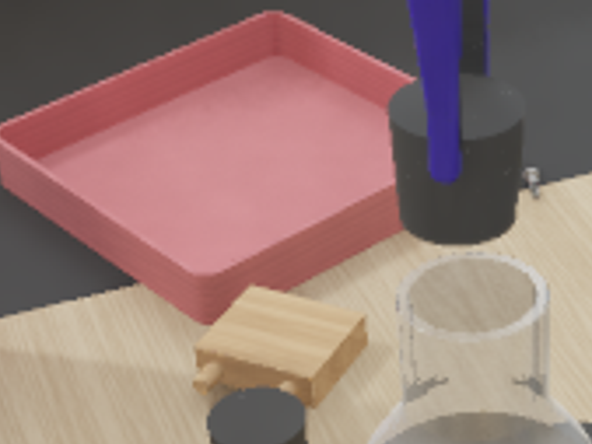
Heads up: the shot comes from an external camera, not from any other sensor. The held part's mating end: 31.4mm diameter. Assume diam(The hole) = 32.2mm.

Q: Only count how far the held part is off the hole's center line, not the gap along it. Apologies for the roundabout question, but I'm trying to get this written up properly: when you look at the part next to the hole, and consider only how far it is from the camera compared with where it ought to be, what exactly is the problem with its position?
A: It's too far from the camera
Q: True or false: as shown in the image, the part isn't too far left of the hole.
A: False
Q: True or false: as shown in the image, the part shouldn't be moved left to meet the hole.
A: True
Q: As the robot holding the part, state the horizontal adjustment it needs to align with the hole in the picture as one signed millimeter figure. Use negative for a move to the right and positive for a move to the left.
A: -3 mm
